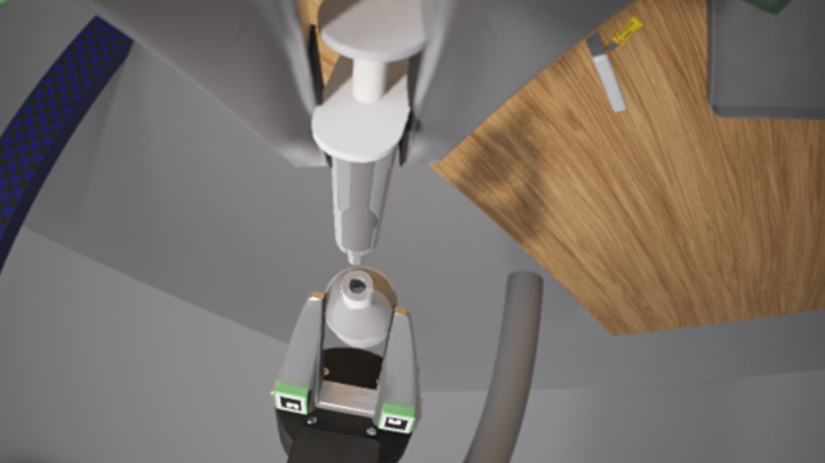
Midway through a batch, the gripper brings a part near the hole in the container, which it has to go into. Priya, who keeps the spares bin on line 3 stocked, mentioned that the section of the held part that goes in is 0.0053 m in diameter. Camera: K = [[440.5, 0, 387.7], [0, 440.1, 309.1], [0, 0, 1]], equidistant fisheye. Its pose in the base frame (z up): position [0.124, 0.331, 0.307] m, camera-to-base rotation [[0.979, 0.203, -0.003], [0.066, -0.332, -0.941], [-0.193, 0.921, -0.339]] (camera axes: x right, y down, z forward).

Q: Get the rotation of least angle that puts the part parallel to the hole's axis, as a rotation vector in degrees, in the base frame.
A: [4, -1, 2]
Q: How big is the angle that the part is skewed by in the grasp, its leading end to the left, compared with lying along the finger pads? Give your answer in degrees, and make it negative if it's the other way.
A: +3.2
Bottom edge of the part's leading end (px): [355, 265]
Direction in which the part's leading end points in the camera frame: [-0.09, 0.20, 0.98]
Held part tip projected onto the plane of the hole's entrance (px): [358, 277]
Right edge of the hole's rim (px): [366, 285]
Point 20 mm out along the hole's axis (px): [355, 273]
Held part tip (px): [355, 258]
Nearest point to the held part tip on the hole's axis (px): [354, 268]
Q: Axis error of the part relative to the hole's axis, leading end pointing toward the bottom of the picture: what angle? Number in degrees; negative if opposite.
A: +3.7
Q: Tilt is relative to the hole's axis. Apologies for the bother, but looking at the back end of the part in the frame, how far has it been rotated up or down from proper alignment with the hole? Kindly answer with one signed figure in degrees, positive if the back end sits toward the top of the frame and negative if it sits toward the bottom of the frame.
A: +3.7°
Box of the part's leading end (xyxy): [348, 251, 362, 265]
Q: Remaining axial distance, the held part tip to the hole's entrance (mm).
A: Unclear from nearly end-on: probably 14 to 31 mm. A look from the side would help.
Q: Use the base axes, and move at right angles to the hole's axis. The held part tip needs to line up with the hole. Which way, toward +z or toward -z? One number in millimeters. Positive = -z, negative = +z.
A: -3.0
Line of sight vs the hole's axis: 11.2°
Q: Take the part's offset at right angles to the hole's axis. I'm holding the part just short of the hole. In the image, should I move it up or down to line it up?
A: down
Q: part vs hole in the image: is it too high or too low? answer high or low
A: high
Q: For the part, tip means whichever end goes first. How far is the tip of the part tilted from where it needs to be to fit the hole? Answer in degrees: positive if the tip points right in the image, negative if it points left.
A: -3.1°
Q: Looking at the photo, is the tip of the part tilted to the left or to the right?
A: To the left.
